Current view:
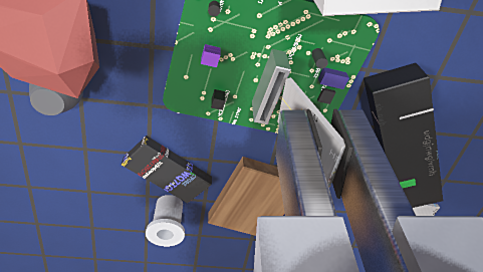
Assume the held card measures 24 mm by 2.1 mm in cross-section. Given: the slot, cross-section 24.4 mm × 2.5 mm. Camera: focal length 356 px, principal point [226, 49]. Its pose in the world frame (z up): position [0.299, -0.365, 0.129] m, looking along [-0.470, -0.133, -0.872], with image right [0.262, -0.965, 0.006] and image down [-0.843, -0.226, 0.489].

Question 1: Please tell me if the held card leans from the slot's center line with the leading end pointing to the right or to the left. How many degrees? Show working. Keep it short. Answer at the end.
Leading end at [283, 100]
30 mm back along its center line: [332, 163]
If it were straight, that would be at [297, 159]
The difference has a component of 34.4 px to the right
At about 3.18 px/mm, that's 34.4 / 3.18 = 10.8 mm
Its rear end leans asin(10.8 / 30) = 21° that way, so its leading end points to the left
Answer: 21 deg left

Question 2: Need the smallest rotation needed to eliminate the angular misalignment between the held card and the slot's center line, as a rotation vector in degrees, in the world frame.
[-26, 3, 0]

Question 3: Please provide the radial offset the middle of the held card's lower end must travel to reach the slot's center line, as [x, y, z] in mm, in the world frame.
[-1.6, 3.9, 0.0]

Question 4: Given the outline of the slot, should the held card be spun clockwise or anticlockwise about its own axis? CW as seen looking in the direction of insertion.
clockwise

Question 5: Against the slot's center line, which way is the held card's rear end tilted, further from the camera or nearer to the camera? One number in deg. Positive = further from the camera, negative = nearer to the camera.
16

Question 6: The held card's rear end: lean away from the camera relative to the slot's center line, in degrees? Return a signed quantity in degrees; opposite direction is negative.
16

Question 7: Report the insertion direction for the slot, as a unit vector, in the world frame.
[0.00, 0.00, -1.00]

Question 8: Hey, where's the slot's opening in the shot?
[271, 97]

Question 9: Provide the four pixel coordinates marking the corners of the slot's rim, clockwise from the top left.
[279, 71], [285, 72], [265, 121], [259, 120]

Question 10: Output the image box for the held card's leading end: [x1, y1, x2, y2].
[277, 77, 290, 121]

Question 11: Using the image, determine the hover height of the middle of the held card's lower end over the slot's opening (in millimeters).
2.5

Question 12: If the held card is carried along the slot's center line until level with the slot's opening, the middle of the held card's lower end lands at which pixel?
[282, 96]
